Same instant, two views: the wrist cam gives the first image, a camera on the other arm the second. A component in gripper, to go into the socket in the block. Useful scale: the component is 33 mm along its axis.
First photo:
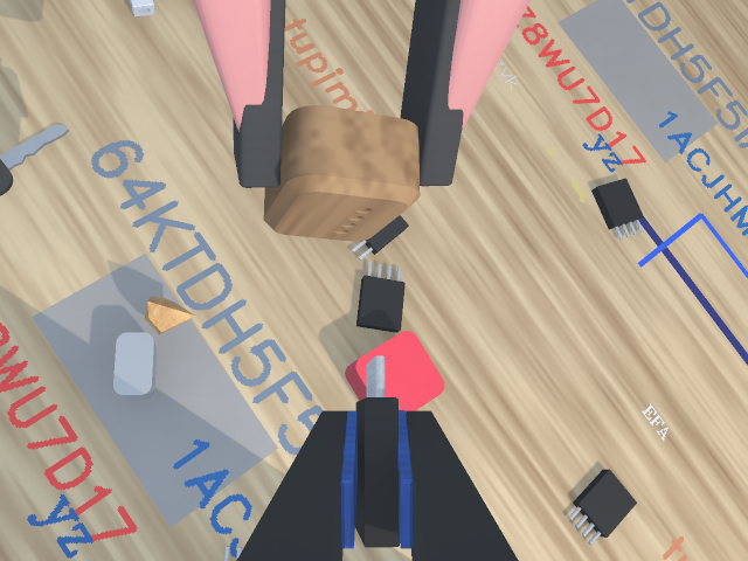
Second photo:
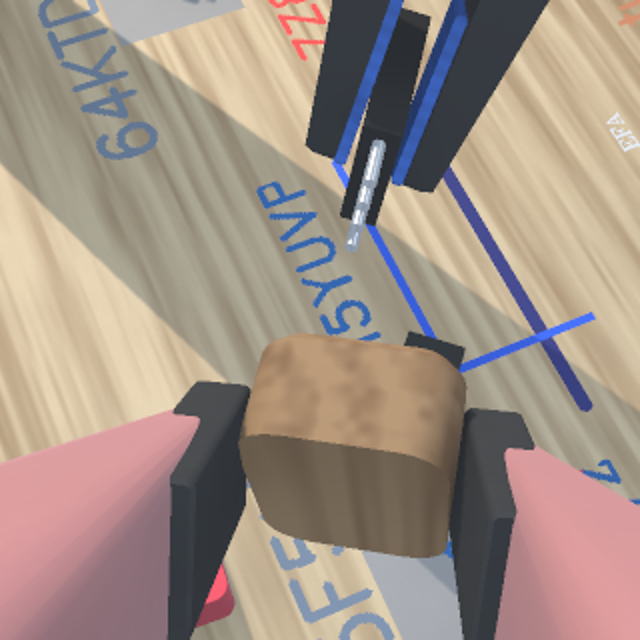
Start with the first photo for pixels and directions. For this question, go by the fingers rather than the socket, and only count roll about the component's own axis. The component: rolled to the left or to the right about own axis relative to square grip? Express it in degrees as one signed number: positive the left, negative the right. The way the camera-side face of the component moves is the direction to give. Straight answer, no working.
-6.0
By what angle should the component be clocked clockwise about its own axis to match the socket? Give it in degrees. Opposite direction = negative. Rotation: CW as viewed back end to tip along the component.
+14.3
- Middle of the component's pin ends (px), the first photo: (375, 360)
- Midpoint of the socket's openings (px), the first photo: (352, 221)
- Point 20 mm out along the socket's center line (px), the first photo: (351, 316)
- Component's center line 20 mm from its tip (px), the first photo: (375, 466)
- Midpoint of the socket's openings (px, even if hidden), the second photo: (347, 397)
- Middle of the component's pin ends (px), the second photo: (359, 217)
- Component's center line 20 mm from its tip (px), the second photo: (383, 120)
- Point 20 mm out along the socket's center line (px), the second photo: (374, 282)
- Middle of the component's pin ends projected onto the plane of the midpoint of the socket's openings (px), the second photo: (318, 382)
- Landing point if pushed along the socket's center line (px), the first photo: (374, 219)
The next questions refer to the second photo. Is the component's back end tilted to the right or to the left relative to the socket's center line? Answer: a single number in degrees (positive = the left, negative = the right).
0.0
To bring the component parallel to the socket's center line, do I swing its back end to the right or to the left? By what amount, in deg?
0.0 deg
